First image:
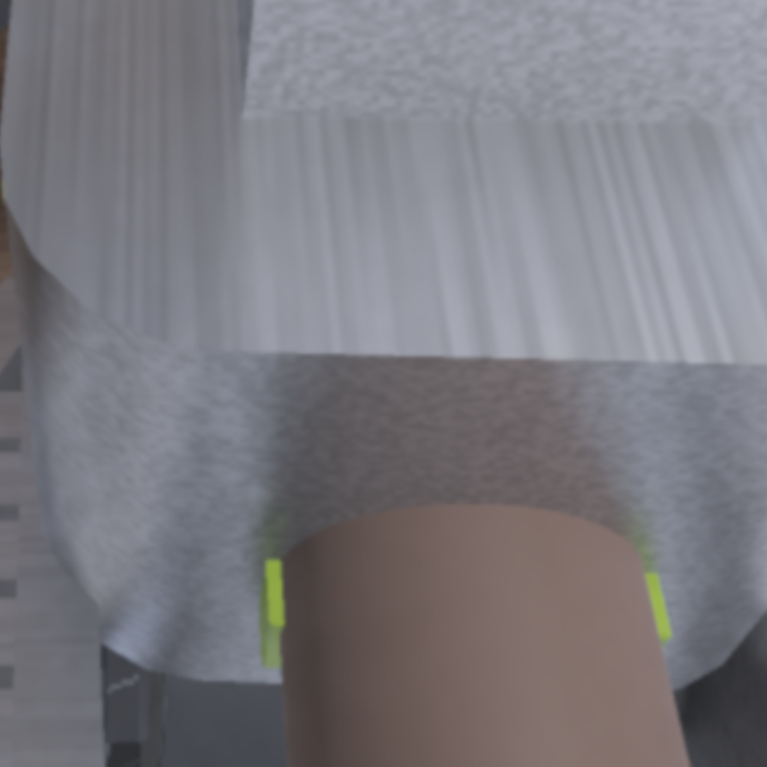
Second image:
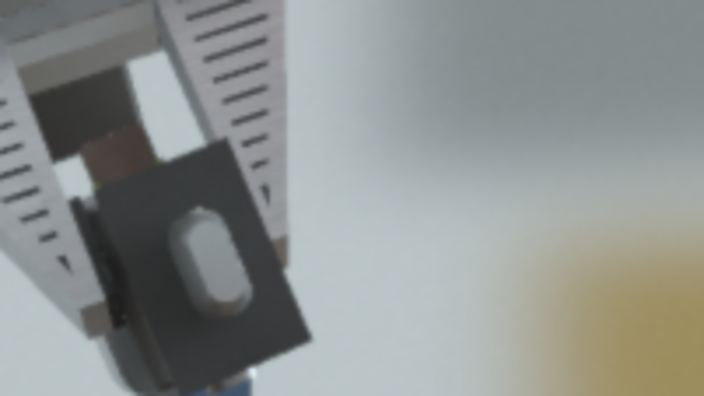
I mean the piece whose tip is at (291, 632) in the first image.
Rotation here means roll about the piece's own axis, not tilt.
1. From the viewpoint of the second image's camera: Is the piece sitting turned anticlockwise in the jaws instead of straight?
yes
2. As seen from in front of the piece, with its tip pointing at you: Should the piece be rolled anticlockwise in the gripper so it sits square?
no
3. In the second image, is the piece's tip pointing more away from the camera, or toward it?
toward
